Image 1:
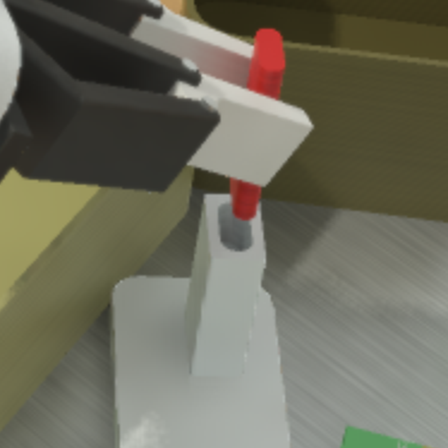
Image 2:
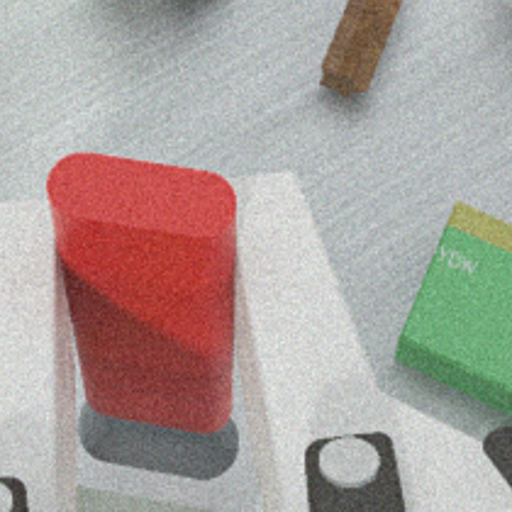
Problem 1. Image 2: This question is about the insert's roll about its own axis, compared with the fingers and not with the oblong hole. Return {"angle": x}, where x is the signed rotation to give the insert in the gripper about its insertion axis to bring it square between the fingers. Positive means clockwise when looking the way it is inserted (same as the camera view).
{"angle": -16}
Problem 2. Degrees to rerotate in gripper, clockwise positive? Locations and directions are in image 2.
-16°
